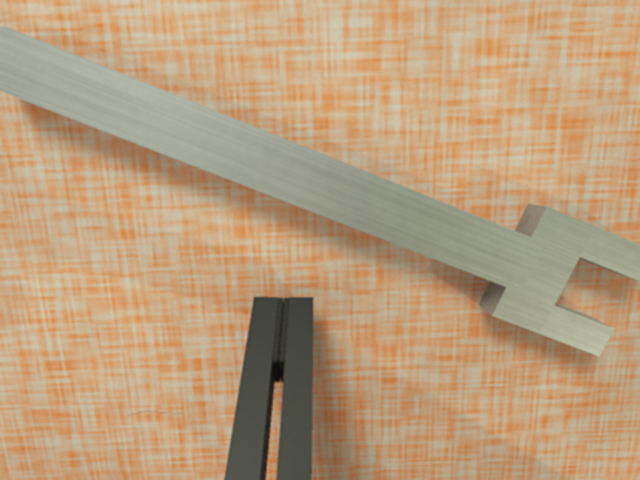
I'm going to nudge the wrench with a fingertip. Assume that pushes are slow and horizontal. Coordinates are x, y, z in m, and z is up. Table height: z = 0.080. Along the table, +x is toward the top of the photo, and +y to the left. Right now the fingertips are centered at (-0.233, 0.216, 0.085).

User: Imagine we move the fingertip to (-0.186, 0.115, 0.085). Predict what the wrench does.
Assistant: It slides, and turns counterclockwise by about 25° (seen from above).
